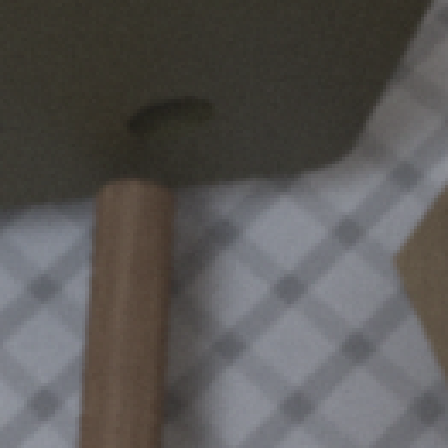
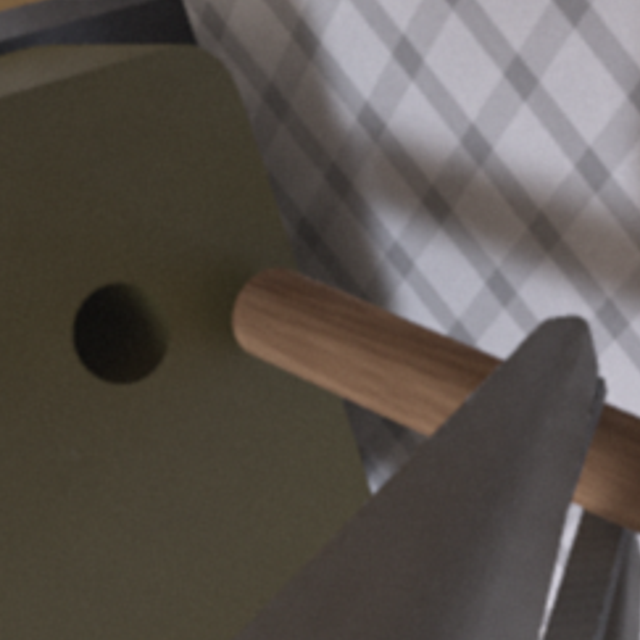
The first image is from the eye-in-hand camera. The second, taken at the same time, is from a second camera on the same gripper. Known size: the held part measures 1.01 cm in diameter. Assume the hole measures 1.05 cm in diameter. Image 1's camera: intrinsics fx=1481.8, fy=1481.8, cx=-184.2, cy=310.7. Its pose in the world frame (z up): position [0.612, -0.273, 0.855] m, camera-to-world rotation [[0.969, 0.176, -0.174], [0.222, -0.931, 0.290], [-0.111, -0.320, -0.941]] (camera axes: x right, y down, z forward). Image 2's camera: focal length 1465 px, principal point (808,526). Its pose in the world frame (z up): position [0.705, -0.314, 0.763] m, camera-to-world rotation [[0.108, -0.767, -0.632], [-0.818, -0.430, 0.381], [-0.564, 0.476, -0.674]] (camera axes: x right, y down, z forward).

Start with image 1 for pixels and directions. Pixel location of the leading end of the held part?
(136,191)
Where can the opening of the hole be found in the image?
(171,118)
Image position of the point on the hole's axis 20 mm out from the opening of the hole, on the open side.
(199,275)
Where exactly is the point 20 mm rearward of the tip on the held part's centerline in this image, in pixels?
(126,339)
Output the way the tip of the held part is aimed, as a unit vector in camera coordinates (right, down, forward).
[0.13, -0.94, 0.31]
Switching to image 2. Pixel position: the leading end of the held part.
(266,310)
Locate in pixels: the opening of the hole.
(122,333)
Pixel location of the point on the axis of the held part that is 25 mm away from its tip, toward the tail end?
(428,381)
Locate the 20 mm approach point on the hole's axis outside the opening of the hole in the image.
(239,356)
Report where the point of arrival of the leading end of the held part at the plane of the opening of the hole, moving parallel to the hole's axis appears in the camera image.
(252,307)
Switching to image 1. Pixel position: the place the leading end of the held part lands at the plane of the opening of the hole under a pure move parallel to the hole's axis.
(133,172)
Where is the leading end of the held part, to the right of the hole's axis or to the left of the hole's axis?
left
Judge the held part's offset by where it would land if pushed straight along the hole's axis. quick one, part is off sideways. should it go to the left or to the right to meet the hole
to the right
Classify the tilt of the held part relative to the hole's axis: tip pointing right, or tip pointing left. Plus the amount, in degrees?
right, 12°
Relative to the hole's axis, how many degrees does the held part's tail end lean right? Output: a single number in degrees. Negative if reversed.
-12
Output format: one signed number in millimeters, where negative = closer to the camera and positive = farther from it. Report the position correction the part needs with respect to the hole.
-14.2
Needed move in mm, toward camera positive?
14.2 mm
